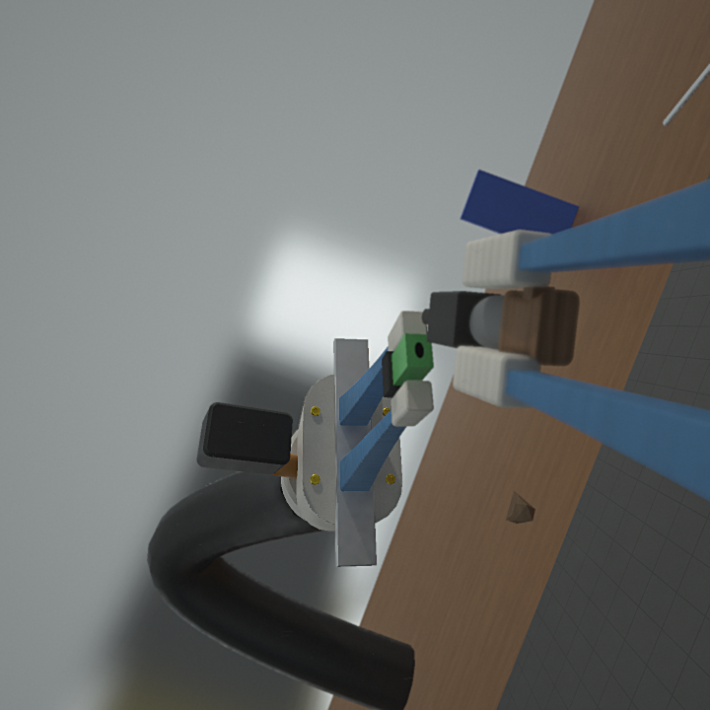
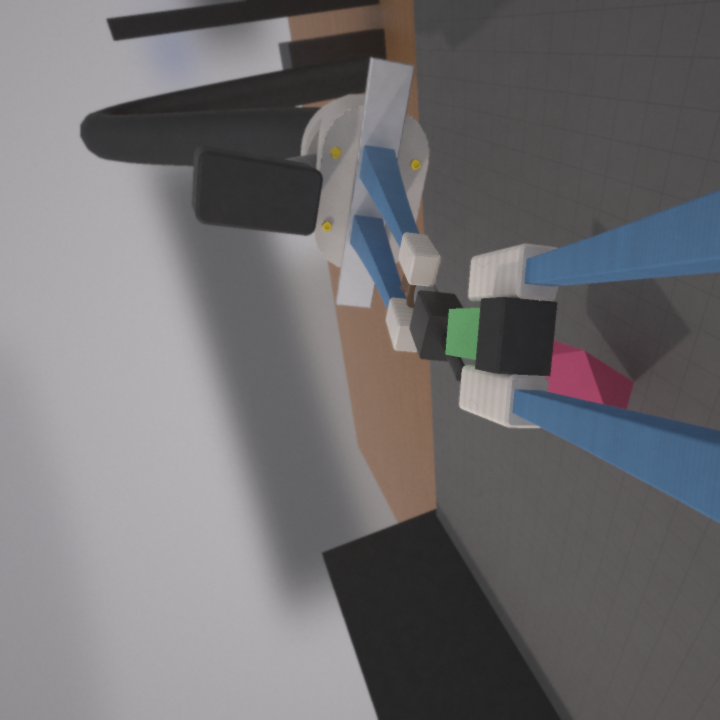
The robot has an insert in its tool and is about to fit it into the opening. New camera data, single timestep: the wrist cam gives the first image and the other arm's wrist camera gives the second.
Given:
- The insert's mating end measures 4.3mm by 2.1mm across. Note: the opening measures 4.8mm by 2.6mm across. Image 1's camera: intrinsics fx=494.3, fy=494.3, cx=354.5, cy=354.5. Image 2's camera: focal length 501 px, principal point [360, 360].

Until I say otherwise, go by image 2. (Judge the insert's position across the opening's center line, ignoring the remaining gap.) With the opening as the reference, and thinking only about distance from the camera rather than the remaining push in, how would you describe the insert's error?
Further from the camera than the target
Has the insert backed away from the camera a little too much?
Yes
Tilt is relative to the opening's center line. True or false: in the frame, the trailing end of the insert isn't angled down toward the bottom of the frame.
True
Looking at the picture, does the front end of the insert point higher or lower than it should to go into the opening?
lower
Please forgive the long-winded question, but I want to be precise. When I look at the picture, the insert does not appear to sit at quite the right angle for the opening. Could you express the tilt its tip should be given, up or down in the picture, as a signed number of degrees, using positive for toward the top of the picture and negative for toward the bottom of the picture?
+28.0°
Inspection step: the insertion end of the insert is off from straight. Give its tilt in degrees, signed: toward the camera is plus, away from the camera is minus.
3.7°
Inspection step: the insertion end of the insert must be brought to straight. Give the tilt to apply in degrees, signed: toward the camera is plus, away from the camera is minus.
-3.7°
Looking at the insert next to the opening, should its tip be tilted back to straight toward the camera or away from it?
Its tip should be tilted back away from the camera.
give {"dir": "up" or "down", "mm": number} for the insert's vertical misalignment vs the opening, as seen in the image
{"dir": "down", "mm": 9}
